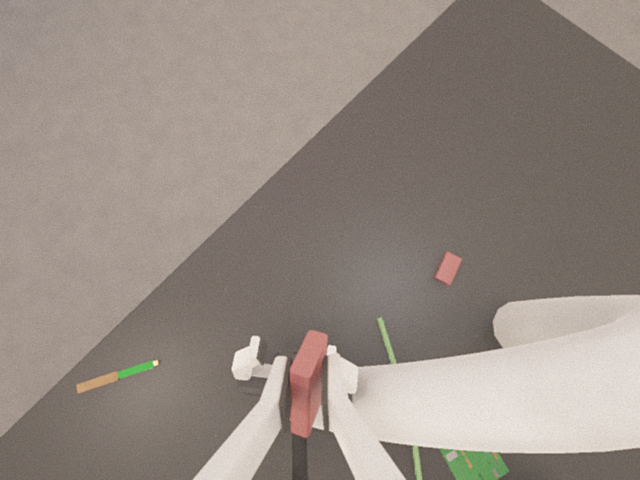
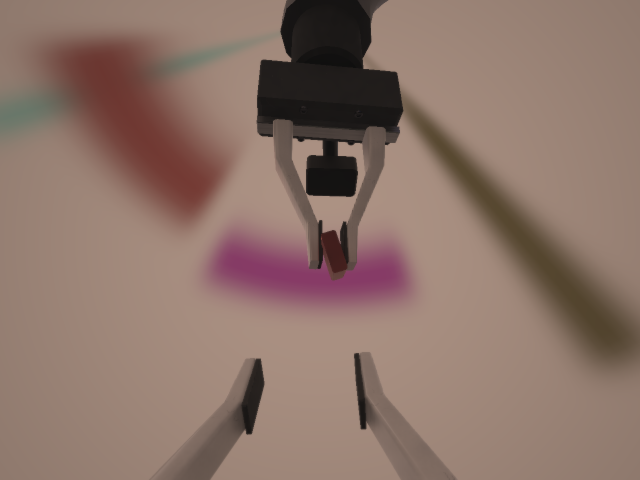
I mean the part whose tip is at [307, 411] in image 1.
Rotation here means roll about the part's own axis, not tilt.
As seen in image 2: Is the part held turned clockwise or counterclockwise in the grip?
counterclockwise
